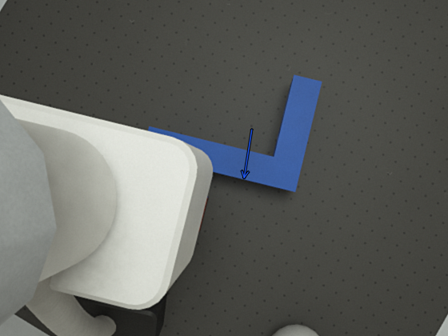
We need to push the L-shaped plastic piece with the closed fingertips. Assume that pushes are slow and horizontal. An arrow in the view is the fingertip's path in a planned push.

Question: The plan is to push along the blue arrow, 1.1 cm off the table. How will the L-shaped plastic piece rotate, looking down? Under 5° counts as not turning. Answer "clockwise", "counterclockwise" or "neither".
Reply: neither
